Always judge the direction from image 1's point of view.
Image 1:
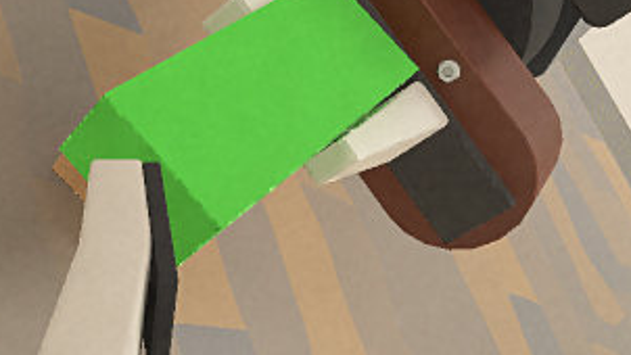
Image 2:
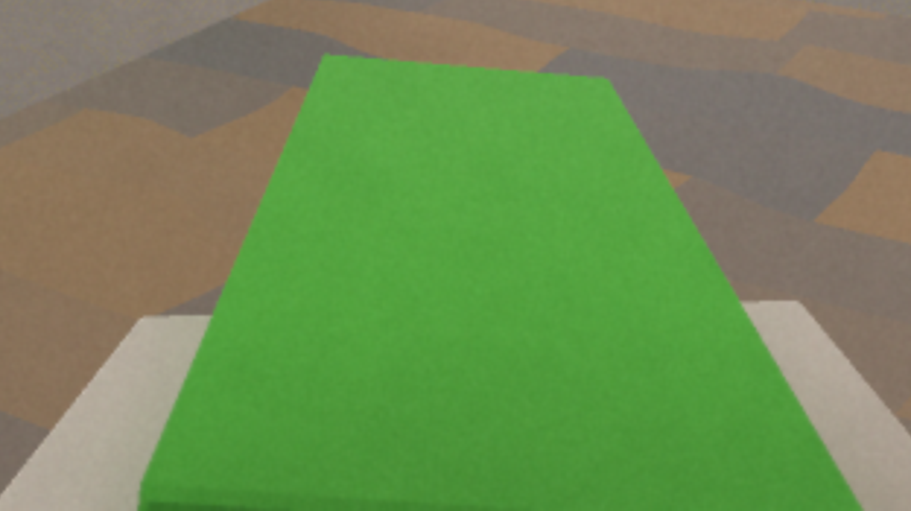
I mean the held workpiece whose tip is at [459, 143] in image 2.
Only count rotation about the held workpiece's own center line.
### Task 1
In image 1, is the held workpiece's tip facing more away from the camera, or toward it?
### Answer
toward

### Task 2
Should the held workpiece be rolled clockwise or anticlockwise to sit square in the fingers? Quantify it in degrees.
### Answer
clockwise, 6°
